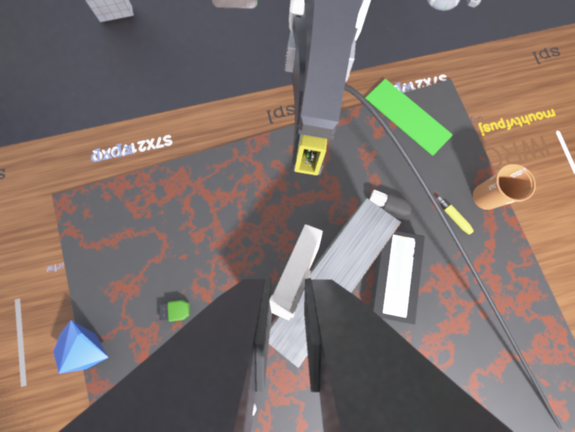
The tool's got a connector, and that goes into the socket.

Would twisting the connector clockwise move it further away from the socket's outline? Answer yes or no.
No

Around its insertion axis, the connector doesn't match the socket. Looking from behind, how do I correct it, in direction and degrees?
Clockwise by 6°

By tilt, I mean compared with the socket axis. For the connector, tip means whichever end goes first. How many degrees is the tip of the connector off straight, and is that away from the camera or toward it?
3°, away from the camera

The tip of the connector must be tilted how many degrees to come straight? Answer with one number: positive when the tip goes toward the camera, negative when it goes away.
+3°

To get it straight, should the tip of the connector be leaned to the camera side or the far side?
Lean it 3° to the camera side.

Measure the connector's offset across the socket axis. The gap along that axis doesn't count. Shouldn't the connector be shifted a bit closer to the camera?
Yes

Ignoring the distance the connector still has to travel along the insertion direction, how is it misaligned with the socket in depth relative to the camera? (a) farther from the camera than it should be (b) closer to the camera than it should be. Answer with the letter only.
a

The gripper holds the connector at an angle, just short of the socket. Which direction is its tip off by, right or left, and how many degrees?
Right, 16 degrees

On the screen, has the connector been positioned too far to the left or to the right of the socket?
It has been positioned too far to the right.

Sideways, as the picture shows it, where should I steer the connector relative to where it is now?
Further left

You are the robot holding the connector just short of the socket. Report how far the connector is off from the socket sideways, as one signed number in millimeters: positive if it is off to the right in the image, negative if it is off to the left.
+5 mm
